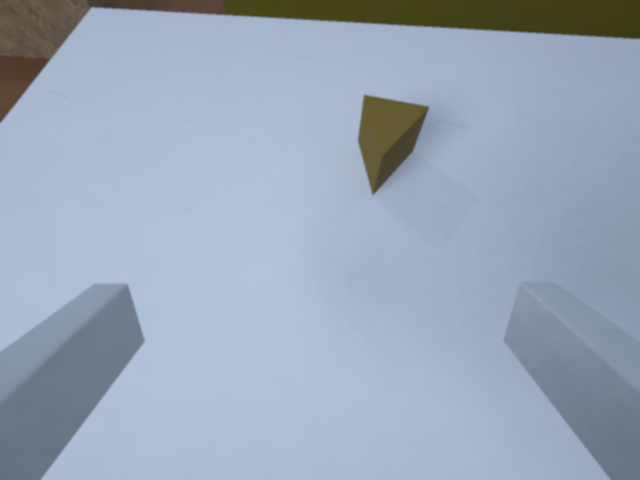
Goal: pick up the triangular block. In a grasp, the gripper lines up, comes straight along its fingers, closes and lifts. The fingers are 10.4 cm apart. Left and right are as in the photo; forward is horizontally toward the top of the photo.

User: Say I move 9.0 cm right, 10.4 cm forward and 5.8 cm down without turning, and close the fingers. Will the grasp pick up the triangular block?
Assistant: No.
